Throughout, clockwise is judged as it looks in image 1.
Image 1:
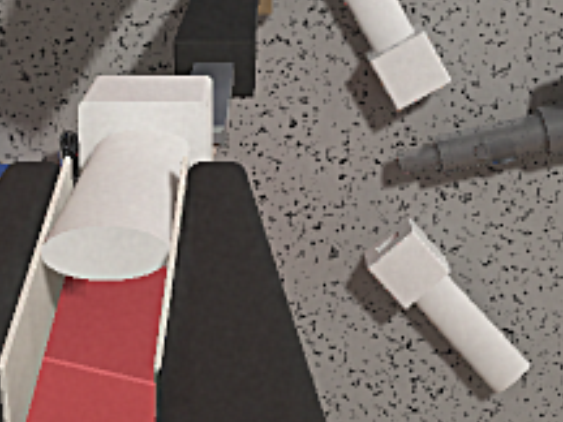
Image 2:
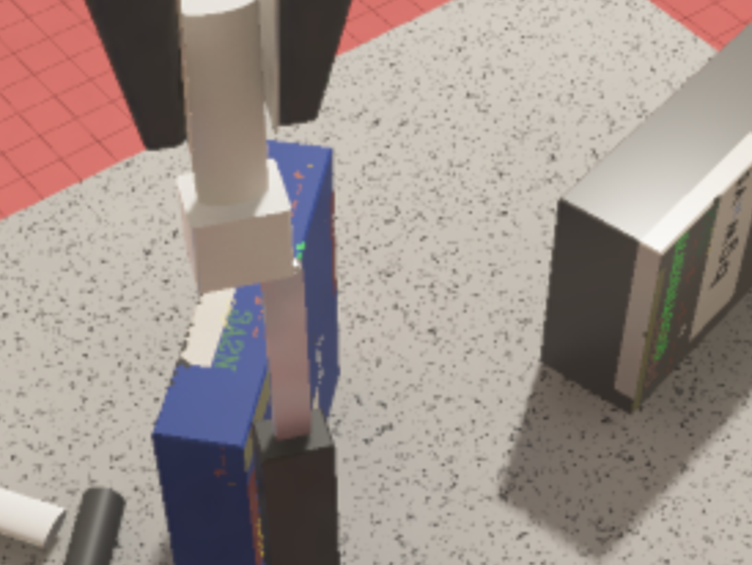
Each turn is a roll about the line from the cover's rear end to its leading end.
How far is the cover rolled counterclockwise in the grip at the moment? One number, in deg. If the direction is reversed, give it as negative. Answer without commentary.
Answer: 0
